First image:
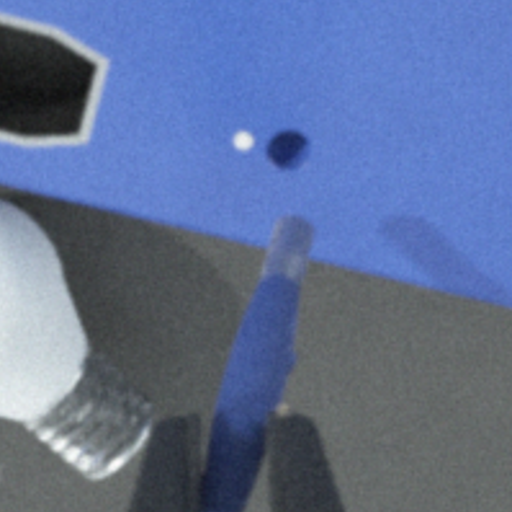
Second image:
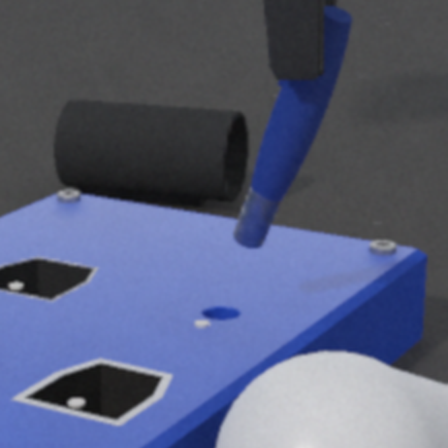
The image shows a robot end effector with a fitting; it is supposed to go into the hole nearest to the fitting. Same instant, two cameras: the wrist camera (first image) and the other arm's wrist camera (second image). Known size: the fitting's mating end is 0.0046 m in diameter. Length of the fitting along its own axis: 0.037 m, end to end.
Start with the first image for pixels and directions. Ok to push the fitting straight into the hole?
No. Swing the fitting's rear end 17 degrees right and 19 degrees towards the camera, pivoting on its tip. Move the fitting 0.0037 m towards the camera. Then guide it straight in.
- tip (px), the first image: (295, 227)
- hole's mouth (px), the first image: (289, 151)
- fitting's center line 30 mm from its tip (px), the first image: (233, 461)
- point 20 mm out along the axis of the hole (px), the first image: (298, 239)
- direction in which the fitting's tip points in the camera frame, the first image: [0.24, -0.72, 0.65]
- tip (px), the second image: (248, 239)
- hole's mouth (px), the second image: (221, 313)
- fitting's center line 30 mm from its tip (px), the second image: (319, 60)
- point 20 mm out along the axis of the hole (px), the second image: (222, 178)
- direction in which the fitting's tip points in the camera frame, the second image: [-0.26, 0.74, 0.62]
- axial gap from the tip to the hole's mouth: 0.0114 m
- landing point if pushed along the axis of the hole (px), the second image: (246, 314)
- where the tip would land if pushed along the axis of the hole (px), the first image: (290, 178)
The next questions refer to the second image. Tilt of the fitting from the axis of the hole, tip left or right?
left
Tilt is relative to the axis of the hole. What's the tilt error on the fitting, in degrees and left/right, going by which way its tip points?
17° left
